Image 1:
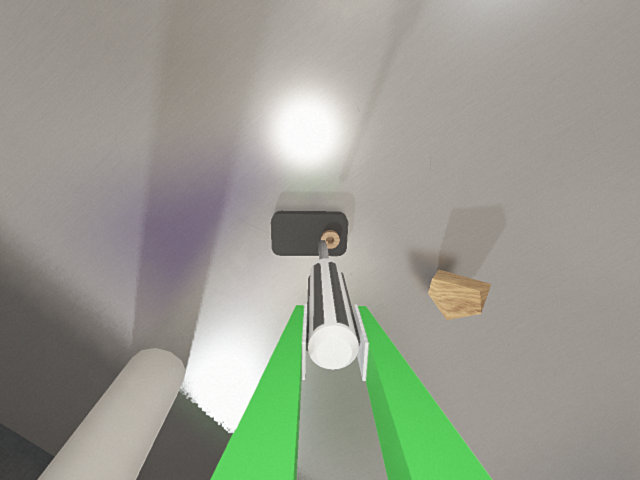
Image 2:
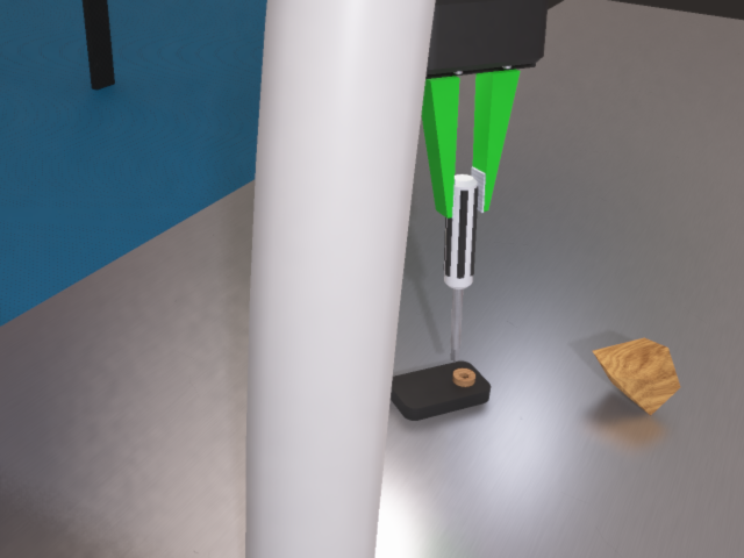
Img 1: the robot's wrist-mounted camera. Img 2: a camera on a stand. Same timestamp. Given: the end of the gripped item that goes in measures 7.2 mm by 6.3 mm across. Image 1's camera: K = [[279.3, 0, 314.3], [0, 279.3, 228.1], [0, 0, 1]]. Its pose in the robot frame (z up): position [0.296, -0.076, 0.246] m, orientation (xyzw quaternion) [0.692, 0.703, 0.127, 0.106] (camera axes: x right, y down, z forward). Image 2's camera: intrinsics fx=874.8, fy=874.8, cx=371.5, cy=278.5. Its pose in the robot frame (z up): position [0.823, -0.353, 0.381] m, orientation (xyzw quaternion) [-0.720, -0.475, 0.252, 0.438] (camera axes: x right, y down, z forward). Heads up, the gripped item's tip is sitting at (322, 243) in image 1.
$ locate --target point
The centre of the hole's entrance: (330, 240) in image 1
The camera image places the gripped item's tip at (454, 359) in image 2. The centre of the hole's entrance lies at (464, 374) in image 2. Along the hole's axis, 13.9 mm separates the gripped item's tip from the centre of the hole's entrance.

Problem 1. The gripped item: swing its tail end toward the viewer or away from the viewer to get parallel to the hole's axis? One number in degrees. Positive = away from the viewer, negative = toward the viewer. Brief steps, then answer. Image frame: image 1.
If it were straight, the gripped item would be seen about 22° from end-on
It's seen about 17° from end-on
Its tail end leans 22 - 17 = 5° toward the viewer, so its leading end points away from the viewer
Answer: +5

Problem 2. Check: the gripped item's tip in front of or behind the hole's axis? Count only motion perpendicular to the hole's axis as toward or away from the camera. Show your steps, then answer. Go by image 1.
Image 1: leading end at (322, 243), hole at (330, 240)
Image 2: leading end at (454, 359), hole at (464, 374)
Let g be the gap along the axis, d the offset away from image 1's camera, and s the offset to the right in image 1
s ≈ -7.3 mm
In image 1 it looks 1.1 mm out along the axis: 0.37 g + 0.93 d + 0.04 s = 1.1
In image 2 it looks 10.0 mm out along the axis: 0.82 g - 0.4 d + 0.41 s = 10.0
Solving: g = 13.9 mm, d = -4.0 mm
Answer: In front

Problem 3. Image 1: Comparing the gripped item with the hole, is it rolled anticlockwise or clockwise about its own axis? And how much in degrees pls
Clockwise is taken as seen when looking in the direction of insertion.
Hard to tell from this view: probably between 21 deg clockwise and 10 deg anticlockwise. I'd look again from closer, or from another side.

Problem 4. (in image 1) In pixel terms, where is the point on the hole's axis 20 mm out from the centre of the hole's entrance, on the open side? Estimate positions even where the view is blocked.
(332, 249)

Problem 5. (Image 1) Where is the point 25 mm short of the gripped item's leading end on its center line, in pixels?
(323, 253)

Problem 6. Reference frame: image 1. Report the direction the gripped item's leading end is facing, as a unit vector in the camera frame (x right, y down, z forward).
[0.00, -0.25, 0.97]

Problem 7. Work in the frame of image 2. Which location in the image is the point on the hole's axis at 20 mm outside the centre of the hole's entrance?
(467, 351)

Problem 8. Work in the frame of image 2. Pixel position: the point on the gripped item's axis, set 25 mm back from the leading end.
(456, 328)

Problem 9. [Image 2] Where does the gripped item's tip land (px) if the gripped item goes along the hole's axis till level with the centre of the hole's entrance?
(453, 375)

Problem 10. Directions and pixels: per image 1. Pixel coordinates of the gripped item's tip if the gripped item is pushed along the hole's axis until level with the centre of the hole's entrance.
(321, 237)

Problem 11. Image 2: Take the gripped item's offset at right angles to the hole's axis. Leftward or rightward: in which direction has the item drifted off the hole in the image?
Leftward
